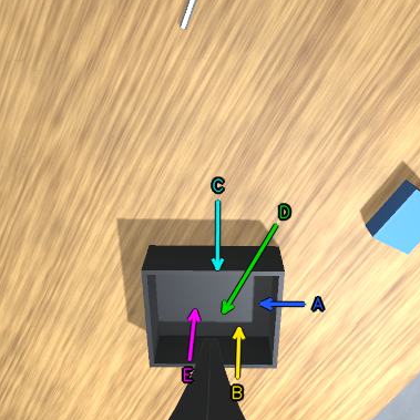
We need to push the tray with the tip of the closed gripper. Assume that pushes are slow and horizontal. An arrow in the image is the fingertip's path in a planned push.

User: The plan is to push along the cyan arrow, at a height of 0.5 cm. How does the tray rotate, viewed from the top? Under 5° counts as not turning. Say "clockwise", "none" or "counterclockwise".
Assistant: none
